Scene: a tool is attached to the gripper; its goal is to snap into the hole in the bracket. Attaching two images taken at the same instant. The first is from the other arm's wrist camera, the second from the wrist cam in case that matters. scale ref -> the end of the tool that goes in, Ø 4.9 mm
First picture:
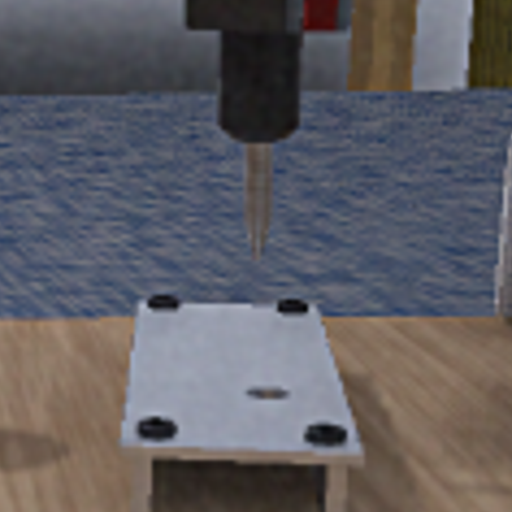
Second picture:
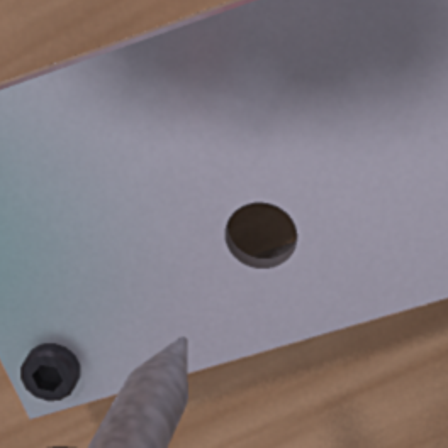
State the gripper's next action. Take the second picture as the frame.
Tilt the tool's back end 5° right, pivoting on its leading end. Move the tool 4.2 mm right. Then slide it straight in.
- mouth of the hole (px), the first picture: (268, 393)
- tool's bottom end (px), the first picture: (257, 260)
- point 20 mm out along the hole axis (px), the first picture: (274, 276)
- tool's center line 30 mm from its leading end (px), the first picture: (259, 76)
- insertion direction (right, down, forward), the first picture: [-0.01, 0.96, 0.28]
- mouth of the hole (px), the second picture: (261, 235)
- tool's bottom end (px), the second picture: (183, 340)
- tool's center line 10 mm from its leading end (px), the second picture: (144, 415)
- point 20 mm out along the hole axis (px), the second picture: (236, 342)
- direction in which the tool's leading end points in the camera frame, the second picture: [0.17, -0.26, 0.95]
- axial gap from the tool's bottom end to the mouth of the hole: 23.0 mm
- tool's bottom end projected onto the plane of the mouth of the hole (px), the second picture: (223, 217)
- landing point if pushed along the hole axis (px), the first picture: (250, 397)
